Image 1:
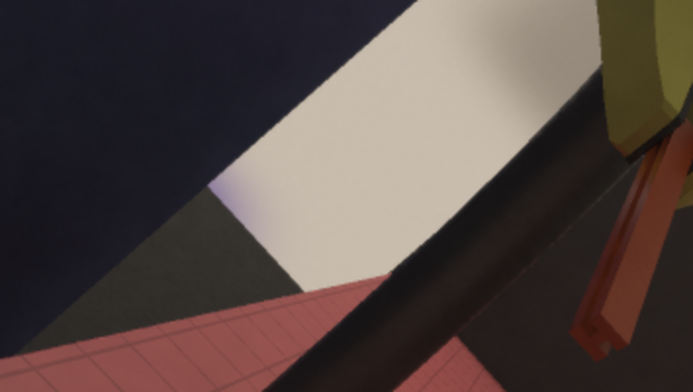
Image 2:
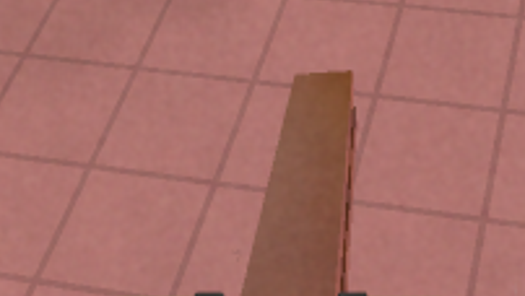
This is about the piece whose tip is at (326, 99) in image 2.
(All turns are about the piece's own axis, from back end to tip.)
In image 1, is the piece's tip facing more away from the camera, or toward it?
Toward

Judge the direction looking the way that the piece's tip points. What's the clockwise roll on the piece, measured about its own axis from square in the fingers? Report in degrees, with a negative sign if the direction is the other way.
-4.1
